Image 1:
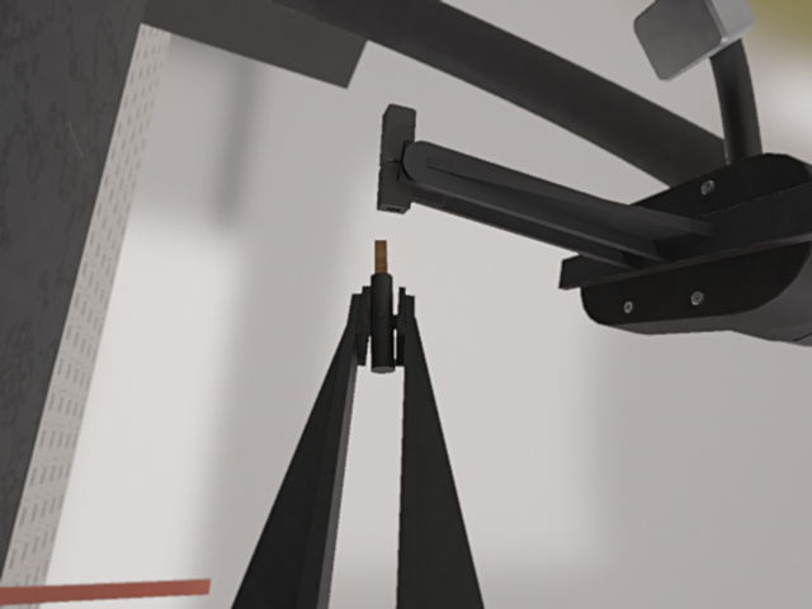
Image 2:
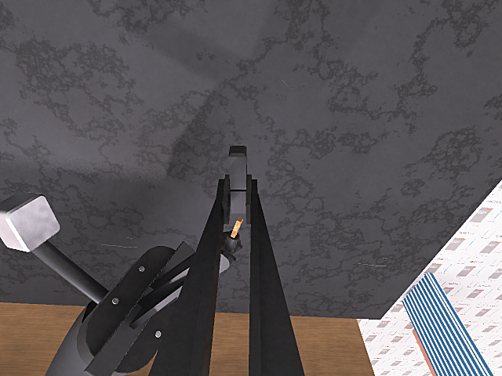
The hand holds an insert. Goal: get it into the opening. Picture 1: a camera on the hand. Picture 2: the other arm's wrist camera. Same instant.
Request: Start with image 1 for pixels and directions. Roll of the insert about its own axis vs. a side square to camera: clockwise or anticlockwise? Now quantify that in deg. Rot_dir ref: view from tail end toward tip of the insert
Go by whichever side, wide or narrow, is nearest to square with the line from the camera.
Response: Hard to tell from this view: somewhere between 17 deg clockwise and 29 deg anticlockwise. I'd look again from closer, or from another side.

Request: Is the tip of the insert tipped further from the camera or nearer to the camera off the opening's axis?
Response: Further

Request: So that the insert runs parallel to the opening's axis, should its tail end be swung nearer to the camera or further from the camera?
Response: Further

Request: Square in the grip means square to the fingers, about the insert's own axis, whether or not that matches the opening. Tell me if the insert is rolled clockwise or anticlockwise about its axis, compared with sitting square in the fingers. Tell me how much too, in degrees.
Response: Hard to tell from this view: somewhere between 6 deg clockwise and 25 deg anticlockwise. A closer look or another angle would help.

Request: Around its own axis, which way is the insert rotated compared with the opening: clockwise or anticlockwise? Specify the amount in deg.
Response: Unclear from this view: probably between 5 deg anticlockwise and 36 deg anticlockwise. A closer look or another angle would help.

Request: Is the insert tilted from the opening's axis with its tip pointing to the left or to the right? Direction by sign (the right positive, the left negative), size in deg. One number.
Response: -4

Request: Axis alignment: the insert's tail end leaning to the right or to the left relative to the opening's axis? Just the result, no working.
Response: Right

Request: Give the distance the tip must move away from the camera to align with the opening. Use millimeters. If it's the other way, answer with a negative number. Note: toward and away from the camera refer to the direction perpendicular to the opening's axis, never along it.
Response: 0.9

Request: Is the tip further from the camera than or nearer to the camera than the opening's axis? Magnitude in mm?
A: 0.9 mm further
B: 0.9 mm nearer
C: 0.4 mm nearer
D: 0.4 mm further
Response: B
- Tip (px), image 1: (380, 241)
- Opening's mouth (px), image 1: (393, 209)
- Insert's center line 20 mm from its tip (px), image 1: (381, 296)
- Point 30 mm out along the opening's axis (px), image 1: (387, 298)
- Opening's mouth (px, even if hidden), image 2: (239, 207)
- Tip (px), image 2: (240, 219)
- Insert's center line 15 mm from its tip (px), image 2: (232, 237)
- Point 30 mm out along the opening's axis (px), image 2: (240, 246)
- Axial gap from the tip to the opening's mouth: 11.5 mm
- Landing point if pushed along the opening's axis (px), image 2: (239, 203)
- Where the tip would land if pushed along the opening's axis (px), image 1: (382, 207)
